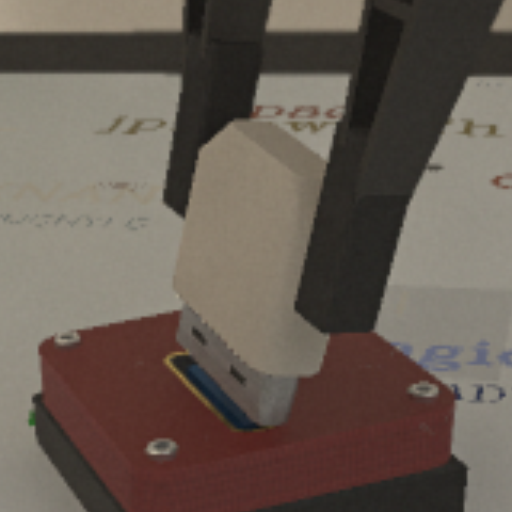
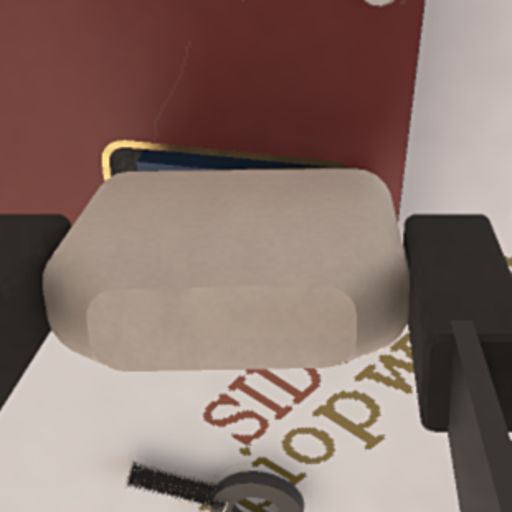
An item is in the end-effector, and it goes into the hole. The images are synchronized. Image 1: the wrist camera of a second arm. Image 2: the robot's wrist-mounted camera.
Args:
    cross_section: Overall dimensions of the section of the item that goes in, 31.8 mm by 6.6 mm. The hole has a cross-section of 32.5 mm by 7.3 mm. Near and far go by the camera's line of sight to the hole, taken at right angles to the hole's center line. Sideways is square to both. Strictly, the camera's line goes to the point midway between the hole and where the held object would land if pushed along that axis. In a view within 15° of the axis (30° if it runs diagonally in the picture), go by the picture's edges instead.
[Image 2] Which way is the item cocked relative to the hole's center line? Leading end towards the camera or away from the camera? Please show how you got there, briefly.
If it were straight, the item would be seen about 33° from end-on
It's seen about 20° from end-on
Its back end leans 33 - 20 = 13° towards the camera, so its leading end points away from the camera
=> Away
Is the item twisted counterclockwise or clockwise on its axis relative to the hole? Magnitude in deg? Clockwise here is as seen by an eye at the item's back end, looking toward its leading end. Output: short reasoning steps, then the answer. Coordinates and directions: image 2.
Across its leading end, its midline runs from (128, 194) to (371, 191)
Matched to the hole, that would run from (127, 186) to (370, 200)
So it's rolled about 4° counterclockwise
=> Counterclockwise, 4°
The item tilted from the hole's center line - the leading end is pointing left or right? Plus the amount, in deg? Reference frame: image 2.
Left, 2°
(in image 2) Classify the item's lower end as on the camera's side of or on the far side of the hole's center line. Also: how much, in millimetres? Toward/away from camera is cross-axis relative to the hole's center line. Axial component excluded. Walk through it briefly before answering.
Image 2: leading end at (250, 193), hole at (229, 180)
Image 1: leading end at (229, 379), hole at (220, 389)
Let g be the gap along the axis, d the offset away from image 2's camera, and s the offset to the right in image 2
s ≈ 3.2 mm
In image 2 it looks 0.6 mm out along the axis: 0.53 g + 0.85 d - 0.02 s = 0.6
In image 1 it looks 1.6 mm out along the axis: 0.91 g - 0.04 d - 0.42 s = 1.6
Solving: g = 3.2 mm, d = -1.2 mm
=> Camera's side, 1.2 mm
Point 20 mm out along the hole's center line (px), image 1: (219, 272)
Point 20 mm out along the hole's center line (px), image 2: (196, 267)
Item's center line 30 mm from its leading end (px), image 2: (230, 293)
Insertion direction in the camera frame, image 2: [0.08, -0.58, 0.81]
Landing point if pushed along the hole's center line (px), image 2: (254, 181)
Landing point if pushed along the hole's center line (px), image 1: (229, 396)
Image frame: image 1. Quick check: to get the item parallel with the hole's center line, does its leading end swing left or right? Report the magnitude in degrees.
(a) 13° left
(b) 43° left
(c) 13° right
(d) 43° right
c
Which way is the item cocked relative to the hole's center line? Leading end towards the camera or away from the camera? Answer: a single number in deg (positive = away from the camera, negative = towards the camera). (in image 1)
1
